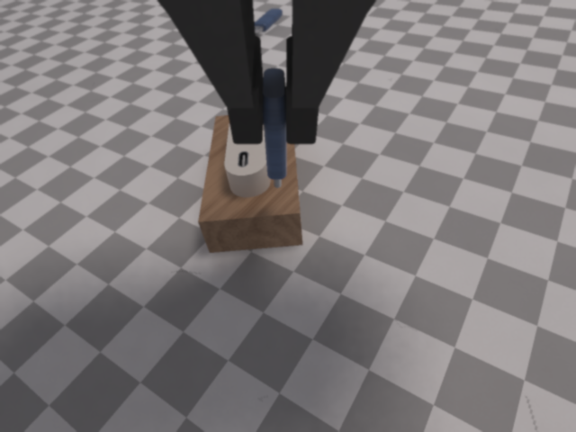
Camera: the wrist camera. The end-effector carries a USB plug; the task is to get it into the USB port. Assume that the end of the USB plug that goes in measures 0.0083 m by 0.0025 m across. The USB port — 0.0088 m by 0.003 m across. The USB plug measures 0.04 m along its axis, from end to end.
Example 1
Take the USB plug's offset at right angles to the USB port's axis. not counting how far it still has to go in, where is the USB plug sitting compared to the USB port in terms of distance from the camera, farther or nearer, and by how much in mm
nearer, 21.0 mm
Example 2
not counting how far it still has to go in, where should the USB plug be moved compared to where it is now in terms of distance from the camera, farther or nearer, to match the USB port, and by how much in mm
farther, 21.0 mm
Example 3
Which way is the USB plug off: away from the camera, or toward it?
toward
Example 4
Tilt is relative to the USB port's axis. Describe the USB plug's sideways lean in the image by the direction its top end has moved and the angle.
Right, 3°
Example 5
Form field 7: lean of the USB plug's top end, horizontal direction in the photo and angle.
Right, 3°
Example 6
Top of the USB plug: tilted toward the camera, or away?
Toward
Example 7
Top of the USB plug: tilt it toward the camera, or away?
Away
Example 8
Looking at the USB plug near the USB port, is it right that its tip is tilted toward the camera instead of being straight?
No
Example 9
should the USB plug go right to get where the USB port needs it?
no
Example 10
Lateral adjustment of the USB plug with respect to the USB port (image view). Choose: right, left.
Left
